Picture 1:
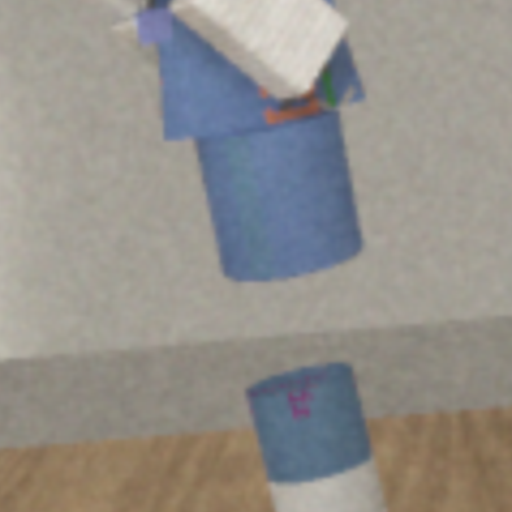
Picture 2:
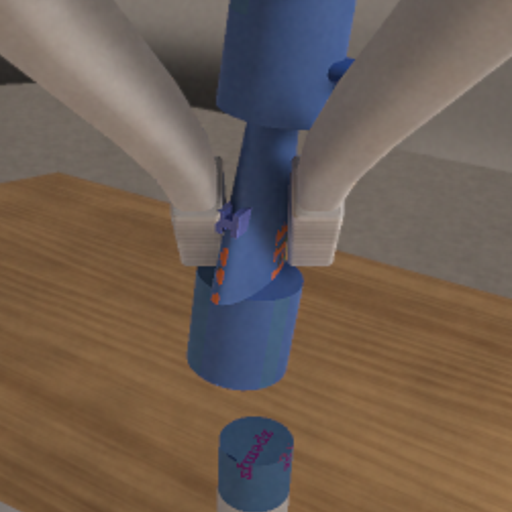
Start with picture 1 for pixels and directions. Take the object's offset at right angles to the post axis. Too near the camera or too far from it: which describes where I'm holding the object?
Too far from it.

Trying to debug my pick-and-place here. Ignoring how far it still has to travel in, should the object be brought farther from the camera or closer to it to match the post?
Closer

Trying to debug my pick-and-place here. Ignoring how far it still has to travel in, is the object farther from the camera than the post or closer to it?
Farther

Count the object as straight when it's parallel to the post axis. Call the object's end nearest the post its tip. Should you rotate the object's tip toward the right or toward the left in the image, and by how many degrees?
Toward the right, 2.3°

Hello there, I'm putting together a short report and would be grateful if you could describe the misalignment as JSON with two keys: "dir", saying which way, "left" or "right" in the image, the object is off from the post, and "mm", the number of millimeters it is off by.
{"dir": "right", "mm": 3.2}

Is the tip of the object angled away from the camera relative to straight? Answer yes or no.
yes

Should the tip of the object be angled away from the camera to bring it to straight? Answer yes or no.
no

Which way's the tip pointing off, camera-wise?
Away from the camera.
